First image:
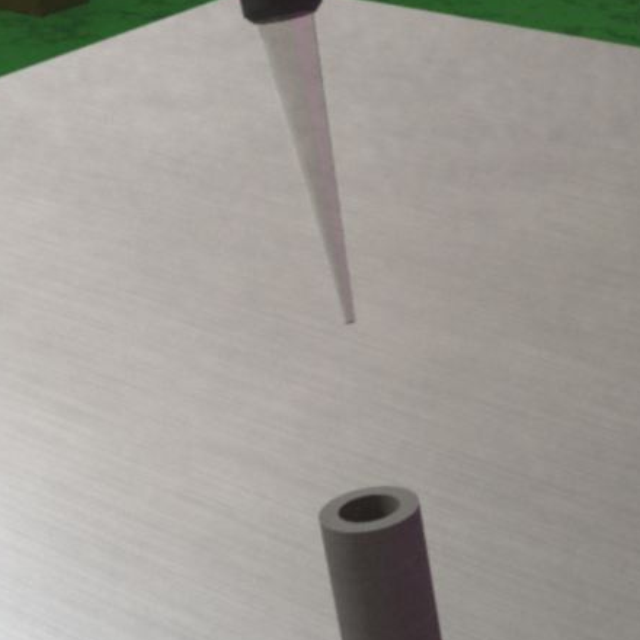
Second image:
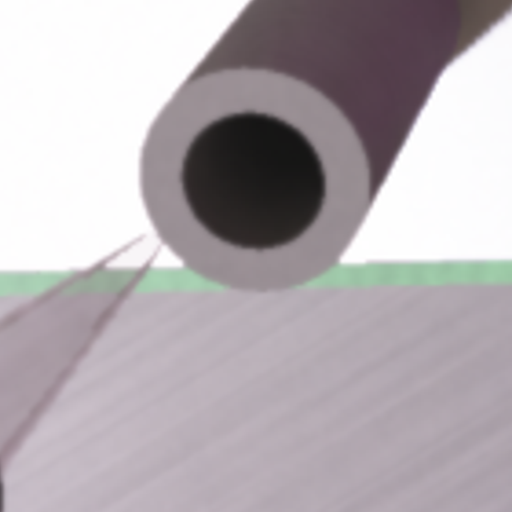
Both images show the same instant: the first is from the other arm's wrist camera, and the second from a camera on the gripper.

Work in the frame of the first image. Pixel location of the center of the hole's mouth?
(368, 508)
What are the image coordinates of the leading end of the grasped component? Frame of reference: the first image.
(350, 322)
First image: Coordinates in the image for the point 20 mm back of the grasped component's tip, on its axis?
(315, 160)
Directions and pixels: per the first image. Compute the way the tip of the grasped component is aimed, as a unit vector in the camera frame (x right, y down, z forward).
[0.20, 0.97, 0.15]
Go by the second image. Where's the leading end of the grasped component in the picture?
(148, 245)
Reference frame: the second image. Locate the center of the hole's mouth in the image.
(253, 181)
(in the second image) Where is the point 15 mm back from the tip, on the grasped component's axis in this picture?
(57, 328)
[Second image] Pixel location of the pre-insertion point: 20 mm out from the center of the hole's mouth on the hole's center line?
(189, 278)
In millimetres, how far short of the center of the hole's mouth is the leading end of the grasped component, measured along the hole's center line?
23 mm
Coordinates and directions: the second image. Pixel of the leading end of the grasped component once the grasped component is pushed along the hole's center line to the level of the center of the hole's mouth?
(228, 134)
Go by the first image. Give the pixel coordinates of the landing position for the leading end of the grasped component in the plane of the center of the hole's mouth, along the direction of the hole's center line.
(380, 498)
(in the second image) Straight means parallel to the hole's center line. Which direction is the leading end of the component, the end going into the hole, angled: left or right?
right
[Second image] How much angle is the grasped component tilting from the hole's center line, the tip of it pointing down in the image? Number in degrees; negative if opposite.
0
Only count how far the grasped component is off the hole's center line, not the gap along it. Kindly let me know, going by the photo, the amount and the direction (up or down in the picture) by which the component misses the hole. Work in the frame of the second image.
Up, 3 mm
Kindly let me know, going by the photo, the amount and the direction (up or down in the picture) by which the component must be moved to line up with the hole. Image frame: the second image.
Down, 3 mm
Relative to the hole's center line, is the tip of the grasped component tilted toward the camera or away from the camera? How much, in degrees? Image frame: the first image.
5° toward
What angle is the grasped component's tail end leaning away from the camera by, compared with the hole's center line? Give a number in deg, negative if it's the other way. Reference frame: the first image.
5
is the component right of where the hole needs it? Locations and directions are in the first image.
yes
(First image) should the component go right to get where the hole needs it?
no
